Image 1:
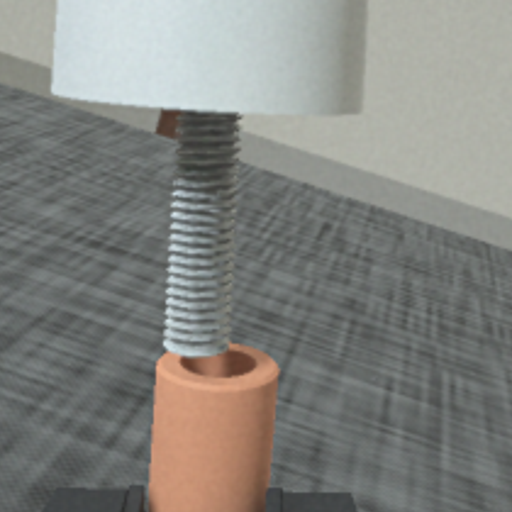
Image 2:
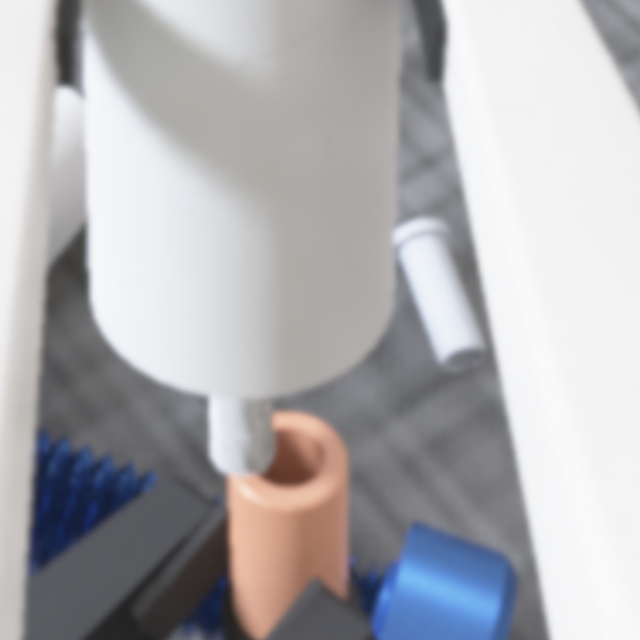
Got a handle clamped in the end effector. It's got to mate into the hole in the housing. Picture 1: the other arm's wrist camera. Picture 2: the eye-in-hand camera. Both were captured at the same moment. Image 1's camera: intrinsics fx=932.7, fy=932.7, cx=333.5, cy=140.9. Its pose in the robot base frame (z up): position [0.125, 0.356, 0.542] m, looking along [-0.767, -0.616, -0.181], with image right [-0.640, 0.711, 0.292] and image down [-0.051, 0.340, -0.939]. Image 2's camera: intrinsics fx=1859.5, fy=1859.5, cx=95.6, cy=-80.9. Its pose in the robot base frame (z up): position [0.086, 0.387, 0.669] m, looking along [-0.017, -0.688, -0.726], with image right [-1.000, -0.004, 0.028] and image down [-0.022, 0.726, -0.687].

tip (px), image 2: (242, 453)

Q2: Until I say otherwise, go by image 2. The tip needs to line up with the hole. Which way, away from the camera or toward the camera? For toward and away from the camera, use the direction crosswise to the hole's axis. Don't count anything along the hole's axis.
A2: away

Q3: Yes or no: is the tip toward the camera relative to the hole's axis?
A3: yes
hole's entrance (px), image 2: (287, 457)
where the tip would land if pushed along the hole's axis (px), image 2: (243, 473)
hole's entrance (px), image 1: (218, 362)
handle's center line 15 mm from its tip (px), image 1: (206, 181)
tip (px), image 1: (196, 347)
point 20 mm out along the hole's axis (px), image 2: (284, 315)
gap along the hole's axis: 3.0 mm
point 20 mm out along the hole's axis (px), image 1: (233, 154)
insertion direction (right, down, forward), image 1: [-0.09, 0.99, 0.14]

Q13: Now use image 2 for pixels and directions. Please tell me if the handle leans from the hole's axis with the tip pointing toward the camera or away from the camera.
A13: toward
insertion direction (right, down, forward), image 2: [0.07, 0.81, 0.58]
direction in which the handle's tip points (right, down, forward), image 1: [-0.07, 0.99, 0.09]

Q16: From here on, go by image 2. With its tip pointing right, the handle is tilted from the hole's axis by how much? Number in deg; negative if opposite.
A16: -1

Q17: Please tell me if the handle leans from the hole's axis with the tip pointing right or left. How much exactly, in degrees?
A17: 1 deg left
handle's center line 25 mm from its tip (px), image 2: (241, 259)
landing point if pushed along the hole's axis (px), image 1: (194, 379)

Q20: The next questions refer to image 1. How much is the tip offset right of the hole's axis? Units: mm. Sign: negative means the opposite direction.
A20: -2.1

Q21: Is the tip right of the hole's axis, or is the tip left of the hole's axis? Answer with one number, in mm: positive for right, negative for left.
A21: -2.1
